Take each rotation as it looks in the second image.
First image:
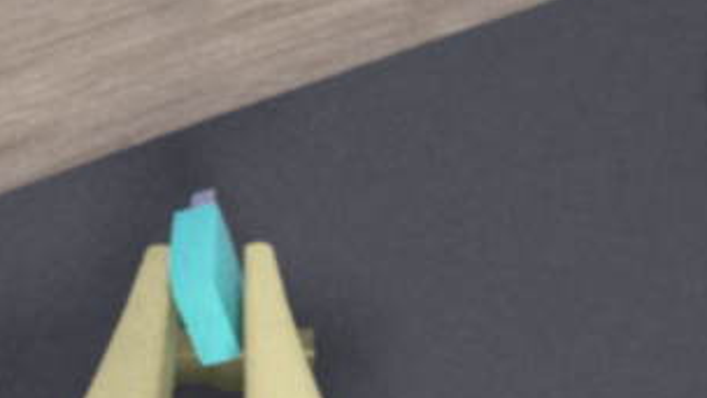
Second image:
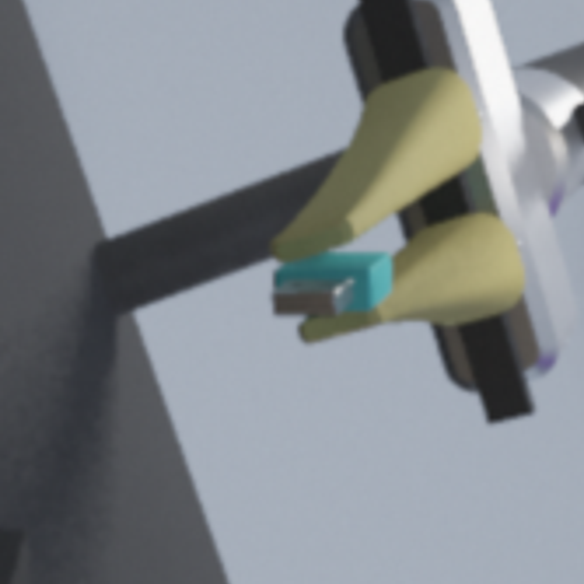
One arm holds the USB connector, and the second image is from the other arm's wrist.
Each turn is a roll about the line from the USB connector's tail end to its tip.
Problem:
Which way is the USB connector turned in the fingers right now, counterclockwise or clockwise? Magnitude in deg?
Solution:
Clockwise, 15 degrees
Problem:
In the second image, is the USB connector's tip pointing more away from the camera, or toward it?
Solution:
Toward
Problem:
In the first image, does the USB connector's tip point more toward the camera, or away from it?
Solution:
Away
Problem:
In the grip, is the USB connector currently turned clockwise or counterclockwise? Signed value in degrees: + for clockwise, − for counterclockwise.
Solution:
15
